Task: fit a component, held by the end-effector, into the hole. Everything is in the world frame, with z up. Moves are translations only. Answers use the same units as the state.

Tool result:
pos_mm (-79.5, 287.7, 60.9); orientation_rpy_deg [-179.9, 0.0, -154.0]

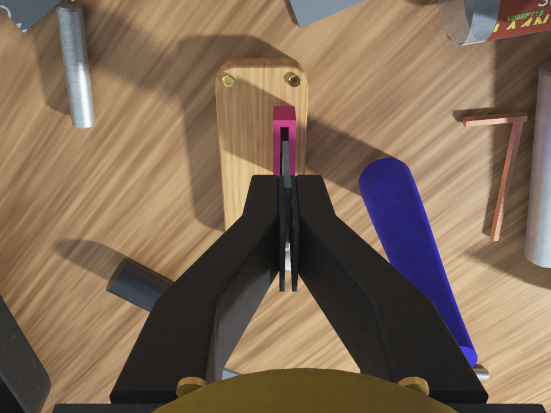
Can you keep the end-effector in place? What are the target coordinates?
(-79.5, 287.7, 60.9)
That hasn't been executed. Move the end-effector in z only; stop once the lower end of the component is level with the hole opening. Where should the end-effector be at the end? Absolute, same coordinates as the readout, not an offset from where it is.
(-79.5, 287.7, 50.4)
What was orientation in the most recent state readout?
[-179.9, 0.0, -154.0]
